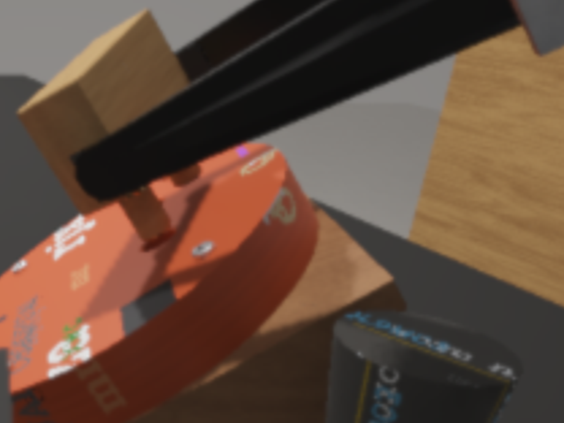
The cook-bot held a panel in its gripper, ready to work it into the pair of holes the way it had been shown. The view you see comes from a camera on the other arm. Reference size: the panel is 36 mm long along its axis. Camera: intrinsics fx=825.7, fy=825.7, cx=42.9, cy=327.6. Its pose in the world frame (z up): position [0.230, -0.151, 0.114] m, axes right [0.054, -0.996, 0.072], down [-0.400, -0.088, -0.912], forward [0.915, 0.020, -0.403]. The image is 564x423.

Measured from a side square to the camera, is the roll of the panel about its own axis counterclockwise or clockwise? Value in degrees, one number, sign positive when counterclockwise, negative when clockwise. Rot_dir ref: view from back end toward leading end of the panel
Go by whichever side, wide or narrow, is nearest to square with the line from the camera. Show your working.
Across its leading end, its midline runs from (160, 210) to (187, 198)
Square to the camera, that would run from (159, 213) to (188, 195)
So it's rolled about 28° clockwise
Final answer: -28

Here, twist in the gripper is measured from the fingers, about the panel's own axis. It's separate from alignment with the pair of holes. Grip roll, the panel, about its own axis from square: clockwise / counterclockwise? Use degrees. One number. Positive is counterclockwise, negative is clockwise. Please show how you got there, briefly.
Across its leading end, its midline runs from (160, 210) to (187, 198)
Square in the fingers, that would run from (160, 210) to (187, 198)
So it's rolled about 0°
Final answer: 0

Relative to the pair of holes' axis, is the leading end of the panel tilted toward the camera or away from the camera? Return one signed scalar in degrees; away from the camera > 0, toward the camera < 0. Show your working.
If it were straight, the panel would be seen about 73° from end-on
It's seen about 73° from end-on
Its back end leans 73 - 73 = 0°
Final answer: 0

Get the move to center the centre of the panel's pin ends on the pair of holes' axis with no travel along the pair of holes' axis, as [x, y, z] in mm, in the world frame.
[6.3, 5.2, -3.9]

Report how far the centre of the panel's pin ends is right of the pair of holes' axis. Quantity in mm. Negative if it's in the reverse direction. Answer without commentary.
6.0

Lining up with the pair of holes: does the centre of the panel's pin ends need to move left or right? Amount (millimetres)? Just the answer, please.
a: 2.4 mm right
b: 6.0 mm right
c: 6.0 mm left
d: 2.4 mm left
c

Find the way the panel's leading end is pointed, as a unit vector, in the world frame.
[0.01, -0.60, -0.80]

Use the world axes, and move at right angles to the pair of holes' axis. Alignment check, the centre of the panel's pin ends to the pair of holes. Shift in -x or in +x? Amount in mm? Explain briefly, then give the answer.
Move right ≈ -6.0 mm, along [0.08, -0.78, 0.62]
Move away from the camera ≈ 6.8 mm, along [1.00, 0.07, -0.04]
x: -6.0 × 0.08 + 6.8 × 1.0 = 6.3 mm
Final answer: 6.3 mm +x

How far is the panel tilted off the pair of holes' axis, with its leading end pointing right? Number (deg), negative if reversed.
-1

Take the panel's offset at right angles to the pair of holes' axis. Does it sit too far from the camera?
No.

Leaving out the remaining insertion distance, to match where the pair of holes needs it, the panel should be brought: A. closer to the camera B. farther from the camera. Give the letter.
B

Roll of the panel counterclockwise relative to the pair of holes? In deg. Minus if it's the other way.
-26

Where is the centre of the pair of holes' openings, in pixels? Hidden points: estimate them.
(152, 223)

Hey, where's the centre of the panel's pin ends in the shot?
(174, 204)

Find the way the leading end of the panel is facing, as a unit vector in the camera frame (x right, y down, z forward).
[0.54, 0.78, 0.32]

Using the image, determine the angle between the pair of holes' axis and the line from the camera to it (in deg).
73

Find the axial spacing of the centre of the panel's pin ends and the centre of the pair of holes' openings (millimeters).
3.0

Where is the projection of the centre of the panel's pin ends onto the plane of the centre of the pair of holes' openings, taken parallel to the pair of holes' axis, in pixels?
(181, 215)

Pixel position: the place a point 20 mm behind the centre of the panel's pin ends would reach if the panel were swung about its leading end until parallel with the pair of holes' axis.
(125, 126)
